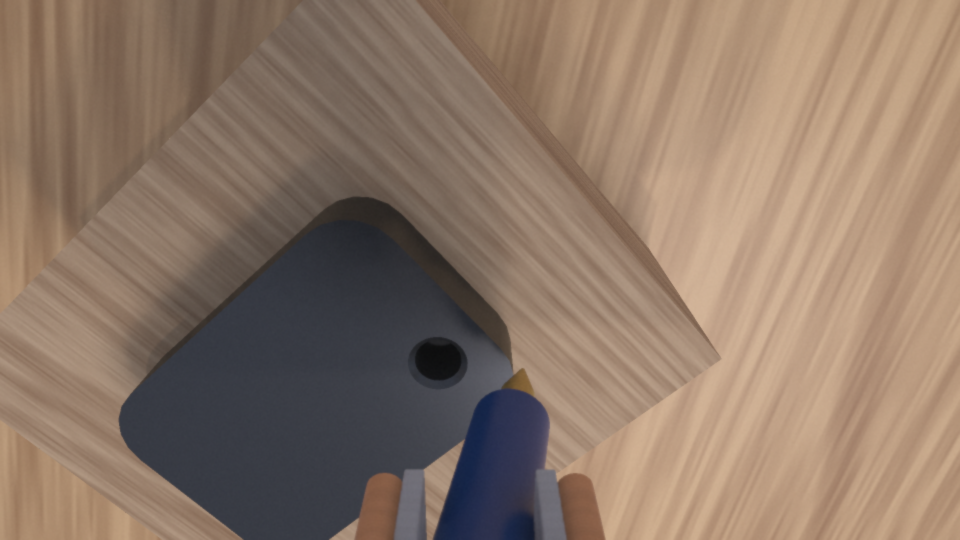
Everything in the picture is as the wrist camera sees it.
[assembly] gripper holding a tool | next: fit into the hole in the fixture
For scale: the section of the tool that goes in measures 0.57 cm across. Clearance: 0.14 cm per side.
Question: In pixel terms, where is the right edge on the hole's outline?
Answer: (461, 363)
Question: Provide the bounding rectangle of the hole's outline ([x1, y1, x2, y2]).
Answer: [414, 342, 461, 383]
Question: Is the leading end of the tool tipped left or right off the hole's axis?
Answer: Right
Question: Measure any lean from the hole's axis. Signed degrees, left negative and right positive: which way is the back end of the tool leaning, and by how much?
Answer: -9°
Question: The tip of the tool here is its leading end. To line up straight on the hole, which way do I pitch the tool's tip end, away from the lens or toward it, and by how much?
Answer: Toward the lens, 3°
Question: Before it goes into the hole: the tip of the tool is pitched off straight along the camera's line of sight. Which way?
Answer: Away from the lens
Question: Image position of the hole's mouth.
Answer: (437, 363)
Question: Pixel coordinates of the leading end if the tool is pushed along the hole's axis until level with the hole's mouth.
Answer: (522, 367)
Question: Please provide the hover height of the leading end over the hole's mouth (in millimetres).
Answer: 1.1 mm
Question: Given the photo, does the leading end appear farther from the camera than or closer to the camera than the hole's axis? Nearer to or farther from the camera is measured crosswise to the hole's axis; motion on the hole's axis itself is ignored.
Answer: Farther
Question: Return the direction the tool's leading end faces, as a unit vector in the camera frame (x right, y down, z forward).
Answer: [0.16, -0.33, 0.93]
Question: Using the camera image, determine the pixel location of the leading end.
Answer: (522, 370)
